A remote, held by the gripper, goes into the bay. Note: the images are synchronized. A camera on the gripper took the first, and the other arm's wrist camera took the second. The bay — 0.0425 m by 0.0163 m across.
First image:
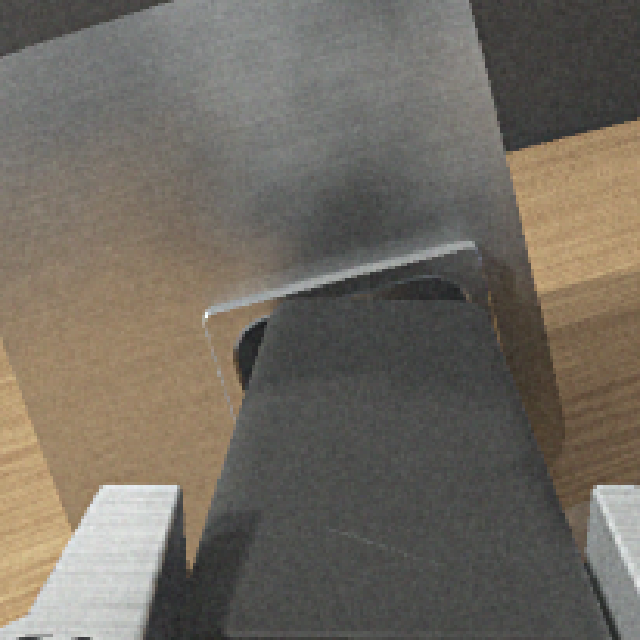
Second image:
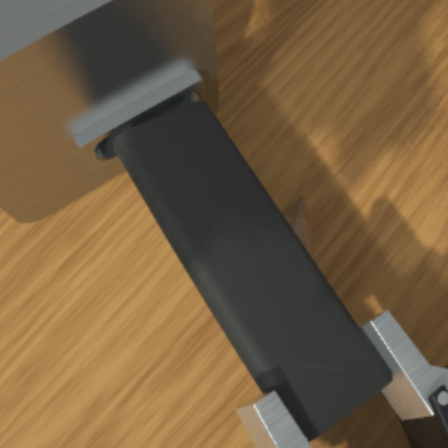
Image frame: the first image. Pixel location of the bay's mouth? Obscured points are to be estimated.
[355, 342]

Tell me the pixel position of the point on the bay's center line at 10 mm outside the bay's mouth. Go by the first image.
[354, 357]

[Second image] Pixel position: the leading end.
[160, 124]

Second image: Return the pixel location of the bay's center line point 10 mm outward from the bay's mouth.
[159, 147]

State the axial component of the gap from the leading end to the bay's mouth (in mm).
2.3 mm

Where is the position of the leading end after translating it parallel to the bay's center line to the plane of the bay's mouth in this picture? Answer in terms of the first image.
[379, 331]

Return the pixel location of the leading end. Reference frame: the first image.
[379, 334]

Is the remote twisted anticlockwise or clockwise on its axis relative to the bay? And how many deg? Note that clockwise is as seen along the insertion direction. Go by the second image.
clockwise, 16°

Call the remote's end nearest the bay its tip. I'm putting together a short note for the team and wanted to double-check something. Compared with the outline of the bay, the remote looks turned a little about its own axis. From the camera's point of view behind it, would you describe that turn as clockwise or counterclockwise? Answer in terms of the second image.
Clockwise

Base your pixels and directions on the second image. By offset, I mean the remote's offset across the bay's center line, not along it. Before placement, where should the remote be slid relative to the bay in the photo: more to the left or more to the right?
It should be slid more to the left.

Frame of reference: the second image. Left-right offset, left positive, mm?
-4.8 mm

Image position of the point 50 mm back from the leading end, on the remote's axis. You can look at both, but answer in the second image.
[232, 237]

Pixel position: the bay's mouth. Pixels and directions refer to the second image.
[146, 127]

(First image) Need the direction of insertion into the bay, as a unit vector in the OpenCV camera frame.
[-0.07, -0.42, 0.91]

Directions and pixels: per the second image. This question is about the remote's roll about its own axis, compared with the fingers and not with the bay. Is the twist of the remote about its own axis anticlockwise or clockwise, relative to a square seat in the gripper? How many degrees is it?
0°

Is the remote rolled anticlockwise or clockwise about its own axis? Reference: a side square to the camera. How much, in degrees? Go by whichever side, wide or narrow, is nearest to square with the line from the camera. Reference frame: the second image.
clockwise, 23°

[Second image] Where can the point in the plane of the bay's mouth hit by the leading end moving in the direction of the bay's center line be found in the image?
[157, 119]

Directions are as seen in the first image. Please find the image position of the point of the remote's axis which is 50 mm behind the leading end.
[382, 427]

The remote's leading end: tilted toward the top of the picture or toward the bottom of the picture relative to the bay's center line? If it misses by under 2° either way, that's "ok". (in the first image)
ok

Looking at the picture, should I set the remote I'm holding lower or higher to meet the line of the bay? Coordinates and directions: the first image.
lower
